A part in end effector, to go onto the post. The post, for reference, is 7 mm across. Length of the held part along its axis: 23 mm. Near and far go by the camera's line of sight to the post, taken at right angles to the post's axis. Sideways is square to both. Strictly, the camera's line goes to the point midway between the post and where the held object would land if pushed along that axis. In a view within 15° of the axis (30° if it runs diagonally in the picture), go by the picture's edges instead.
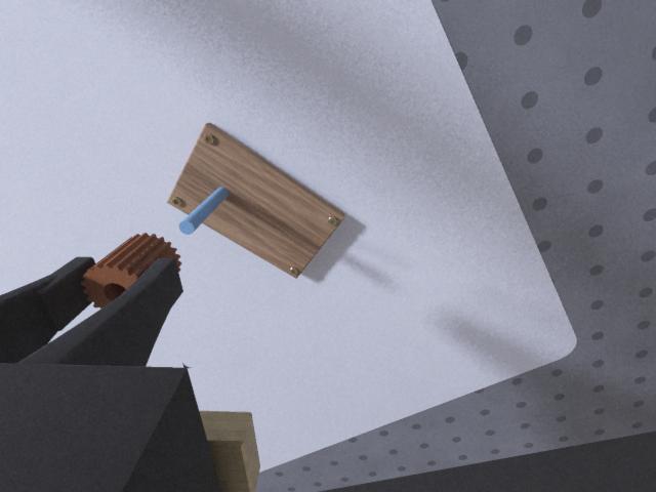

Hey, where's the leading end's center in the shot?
(153,257)
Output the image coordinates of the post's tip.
(186,227)
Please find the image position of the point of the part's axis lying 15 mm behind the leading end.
(131,279)
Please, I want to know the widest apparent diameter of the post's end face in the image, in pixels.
16
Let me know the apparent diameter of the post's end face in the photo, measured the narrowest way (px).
13
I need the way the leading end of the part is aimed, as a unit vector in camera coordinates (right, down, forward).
[0.02, -0.46, 0.89]
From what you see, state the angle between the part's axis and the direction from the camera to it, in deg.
41.8
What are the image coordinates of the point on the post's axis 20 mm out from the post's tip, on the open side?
(165,248)
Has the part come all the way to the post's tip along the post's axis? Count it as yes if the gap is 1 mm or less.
No
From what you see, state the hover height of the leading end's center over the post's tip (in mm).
27
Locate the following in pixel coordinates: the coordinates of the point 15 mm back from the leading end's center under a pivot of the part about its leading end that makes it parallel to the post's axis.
(131,279)
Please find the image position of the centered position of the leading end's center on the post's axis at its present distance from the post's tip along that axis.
(156,257)
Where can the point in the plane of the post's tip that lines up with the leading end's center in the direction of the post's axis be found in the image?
(183,228)
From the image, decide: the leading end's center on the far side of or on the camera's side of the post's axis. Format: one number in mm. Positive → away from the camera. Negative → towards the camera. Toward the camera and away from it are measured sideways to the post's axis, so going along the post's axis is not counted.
+1
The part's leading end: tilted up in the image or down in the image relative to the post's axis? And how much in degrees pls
0.0°
